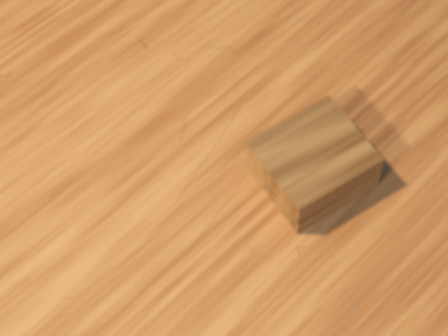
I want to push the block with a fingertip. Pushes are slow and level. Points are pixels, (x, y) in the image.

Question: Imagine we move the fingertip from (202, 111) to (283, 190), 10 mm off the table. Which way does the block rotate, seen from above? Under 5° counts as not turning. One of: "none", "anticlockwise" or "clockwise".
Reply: anticlockwise
